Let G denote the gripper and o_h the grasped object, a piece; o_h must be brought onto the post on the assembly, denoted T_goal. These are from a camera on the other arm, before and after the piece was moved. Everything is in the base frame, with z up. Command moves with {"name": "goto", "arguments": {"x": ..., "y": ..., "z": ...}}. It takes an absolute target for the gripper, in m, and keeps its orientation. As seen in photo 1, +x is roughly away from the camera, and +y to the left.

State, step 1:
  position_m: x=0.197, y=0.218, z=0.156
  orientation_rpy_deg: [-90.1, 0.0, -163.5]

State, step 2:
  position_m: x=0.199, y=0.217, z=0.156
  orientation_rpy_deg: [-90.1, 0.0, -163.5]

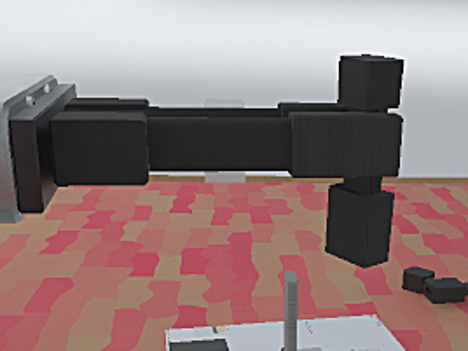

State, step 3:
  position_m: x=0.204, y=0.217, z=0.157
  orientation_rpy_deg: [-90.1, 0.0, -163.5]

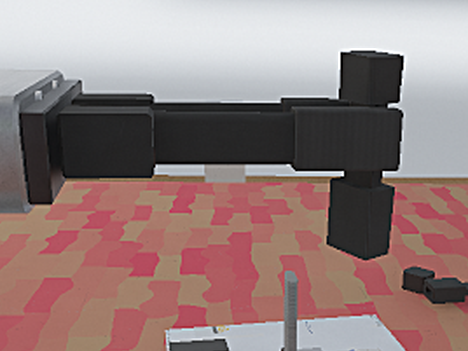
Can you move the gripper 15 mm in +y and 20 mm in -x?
{"name": "goto", "arguments": {"x": 0.184, "y": 0.232, "z": 0.157}}

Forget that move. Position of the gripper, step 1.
x=0.197, y=0.218, z=0.156
